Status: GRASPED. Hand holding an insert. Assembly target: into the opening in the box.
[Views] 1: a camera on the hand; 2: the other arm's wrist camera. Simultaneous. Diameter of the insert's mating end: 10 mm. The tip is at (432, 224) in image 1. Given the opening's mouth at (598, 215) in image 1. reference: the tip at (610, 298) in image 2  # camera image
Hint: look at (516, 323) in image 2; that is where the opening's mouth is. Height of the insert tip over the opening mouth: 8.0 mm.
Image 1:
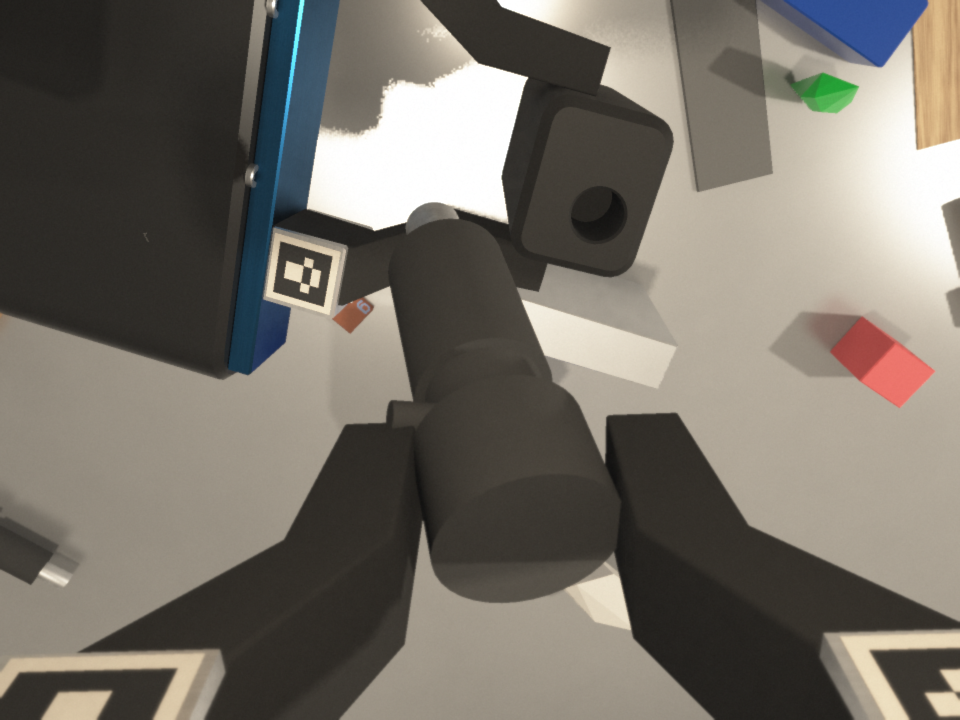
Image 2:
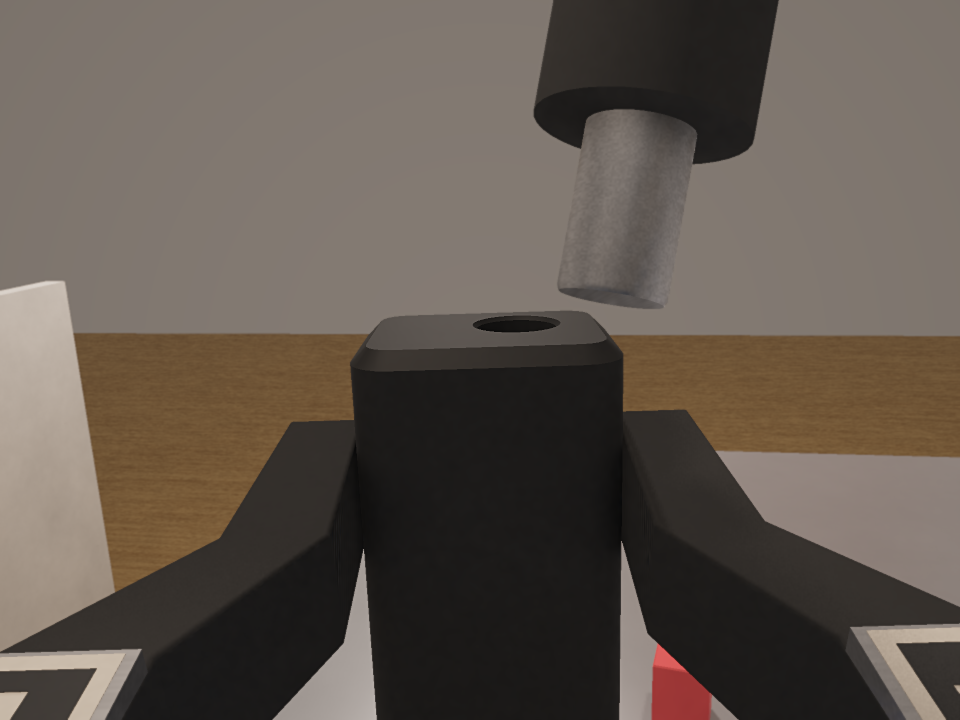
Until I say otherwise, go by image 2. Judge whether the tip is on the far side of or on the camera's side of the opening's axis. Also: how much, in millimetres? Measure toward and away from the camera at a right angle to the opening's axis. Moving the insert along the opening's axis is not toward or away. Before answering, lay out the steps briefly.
Image 2: tip at (610, 298), opening at (516, 323)
Image 1: tip at (432, 224), opening at (598, 215)
Let g be the gap along the axis, d the offset away from image 2's camera, and s the offset to the right in image 2
s ≈ 10.0 mm
In image 2 it looks 2.0 mm out along the axis: 0.98 g + 0.19 d - 0.01 s = 2.0
In image 1 it looks -14.5 mm out along the axis: 0.28 g + 0.75 d + 0.59 s = -14.5
Solving: g = 8.0 mm, d = -30.2 mm
Answer: 30.2 mm to the camera's side
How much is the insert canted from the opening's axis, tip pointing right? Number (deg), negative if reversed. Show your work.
Tip at (610, 298)
20 mm back along its center line: (649, 81)
If it were straight, that would be at (612, 63)
The difference has a component of 43.0 px right
At about 11.62 px/mm, that's 43.0 / 11.62 = 3.7 mm
Its tail end leans asin(3.7 / 20) = 11° that way, so its tip points left
Answer: -11
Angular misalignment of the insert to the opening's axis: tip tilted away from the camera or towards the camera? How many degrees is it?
16° towards
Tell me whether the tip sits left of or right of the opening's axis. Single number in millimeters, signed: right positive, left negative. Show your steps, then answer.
Tip at (610, 298), opening at (516, 323)
Gap along the axis ≈ 8.0 mm
Pushed straight in, it lands at (610, 384)
Its miss has a component of 90.4 px right
Scale that way ≈ 9.0 px/mm
Offset = 90.4 / 9.0 = 10.0 mm
Answer: 10.0
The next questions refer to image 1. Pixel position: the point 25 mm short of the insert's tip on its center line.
(456, 302)
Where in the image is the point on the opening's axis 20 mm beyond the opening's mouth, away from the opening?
(614, 244)
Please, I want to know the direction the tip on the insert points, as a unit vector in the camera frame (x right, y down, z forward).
[-0.20, -0.63, 0.75]
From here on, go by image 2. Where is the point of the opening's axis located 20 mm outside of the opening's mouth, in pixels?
(512, 165)
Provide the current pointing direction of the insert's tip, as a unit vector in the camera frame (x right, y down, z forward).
[-0.18, 0.98, -0.01]
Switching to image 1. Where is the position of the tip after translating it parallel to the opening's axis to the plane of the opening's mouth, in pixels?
(434, 214)
